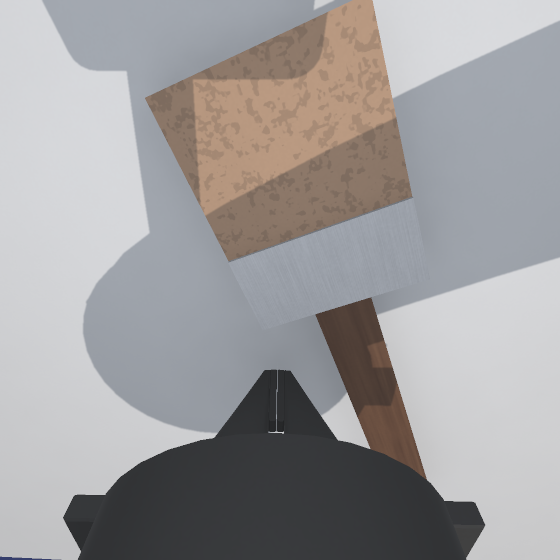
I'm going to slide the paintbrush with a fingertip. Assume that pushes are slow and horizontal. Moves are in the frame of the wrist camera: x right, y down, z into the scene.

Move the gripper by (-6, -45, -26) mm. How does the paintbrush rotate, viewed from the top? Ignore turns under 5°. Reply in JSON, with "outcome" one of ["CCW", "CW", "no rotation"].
{"outcome": "CW"}
